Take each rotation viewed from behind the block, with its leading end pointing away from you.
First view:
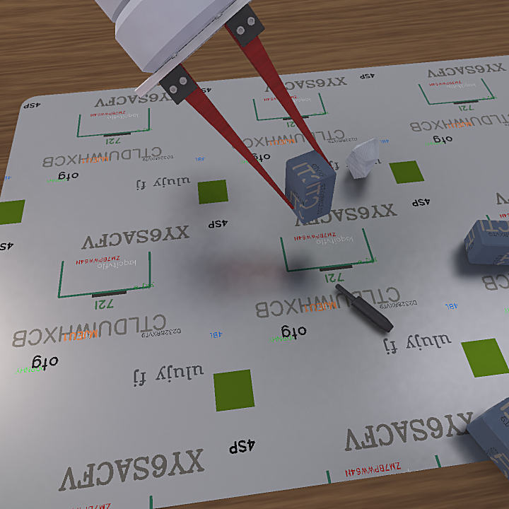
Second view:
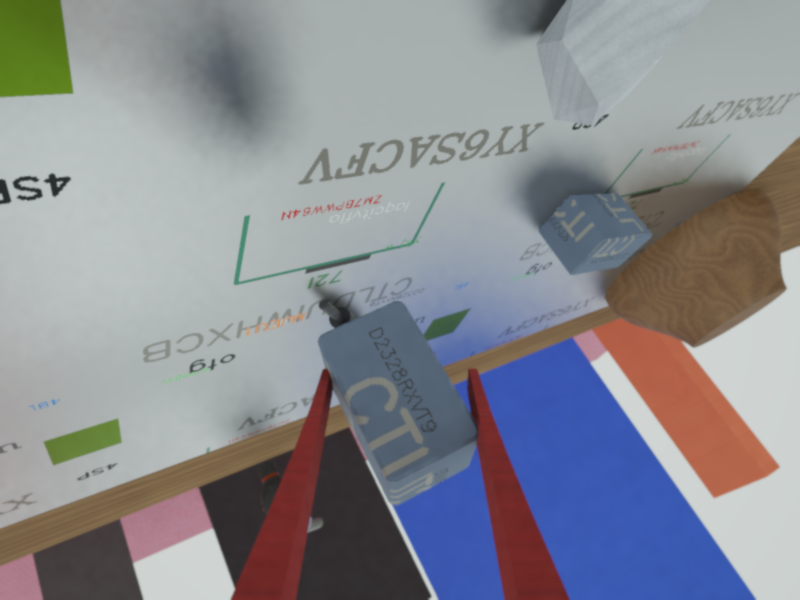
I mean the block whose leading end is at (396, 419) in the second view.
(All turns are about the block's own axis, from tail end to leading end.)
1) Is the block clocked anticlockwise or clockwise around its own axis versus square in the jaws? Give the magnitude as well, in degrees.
anticlockwise, 28°

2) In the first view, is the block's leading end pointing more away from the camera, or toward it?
toward

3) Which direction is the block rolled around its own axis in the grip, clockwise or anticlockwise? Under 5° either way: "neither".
anticlockwise
